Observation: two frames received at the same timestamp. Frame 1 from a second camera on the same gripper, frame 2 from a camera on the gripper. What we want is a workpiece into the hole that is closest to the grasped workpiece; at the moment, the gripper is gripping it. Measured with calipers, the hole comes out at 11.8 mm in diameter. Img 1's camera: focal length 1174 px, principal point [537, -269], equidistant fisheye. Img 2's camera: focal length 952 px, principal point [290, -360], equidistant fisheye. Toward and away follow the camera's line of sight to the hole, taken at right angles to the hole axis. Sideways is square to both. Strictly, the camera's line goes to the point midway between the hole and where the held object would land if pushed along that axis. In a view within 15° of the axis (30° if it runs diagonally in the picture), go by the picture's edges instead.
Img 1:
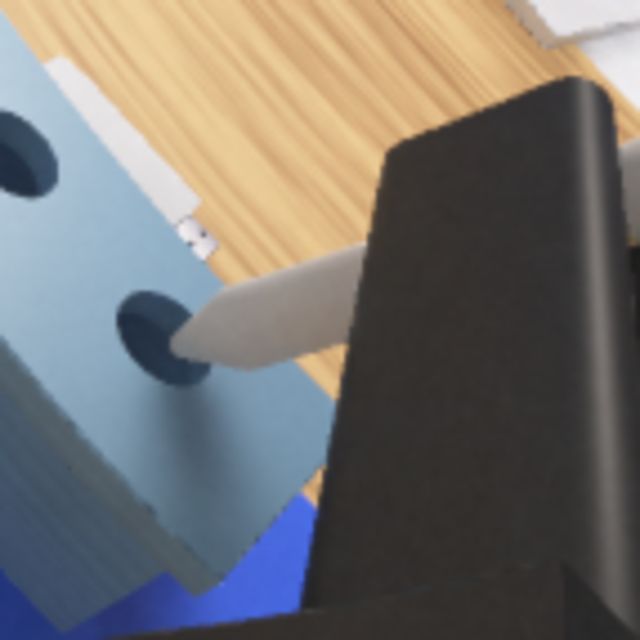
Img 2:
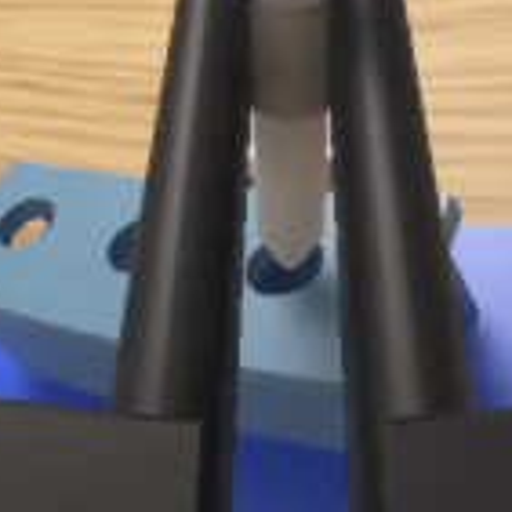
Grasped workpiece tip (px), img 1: [176, 346]
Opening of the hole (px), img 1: [165, 338]
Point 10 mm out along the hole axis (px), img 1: [217, 291]
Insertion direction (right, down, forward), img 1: [-0.67, 0.72, 0.17]
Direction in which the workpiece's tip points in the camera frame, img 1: [-0.90, 0.43, 0.12]
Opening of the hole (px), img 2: [283, 263]
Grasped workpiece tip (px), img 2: [290, 263]
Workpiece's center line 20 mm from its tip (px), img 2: [290, 171]
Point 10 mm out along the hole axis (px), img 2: [256, 222]
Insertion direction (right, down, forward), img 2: [0.36, 0.90, 0.22]
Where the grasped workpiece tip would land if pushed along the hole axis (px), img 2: [291, 265]
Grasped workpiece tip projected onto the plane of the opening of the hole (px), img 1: [173, 349]

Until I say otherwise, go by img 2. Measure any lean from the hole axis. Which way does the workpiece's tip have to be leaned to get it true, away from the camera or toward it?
Toward

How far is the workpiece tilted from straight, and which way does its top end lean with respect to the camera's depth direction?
11 degrees, top end toward the camera

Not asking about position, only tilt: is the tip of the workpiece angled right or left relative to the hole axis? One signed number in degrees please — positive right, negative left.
-19

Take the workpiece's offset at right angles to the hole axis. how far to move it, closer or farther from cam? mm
farther, 1.1 mm

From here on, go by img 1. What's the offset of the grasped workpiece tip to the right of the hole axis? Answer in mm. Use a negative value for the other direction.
1.4

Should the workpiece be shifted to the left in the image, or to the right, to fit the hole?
It should be shifted to the left.
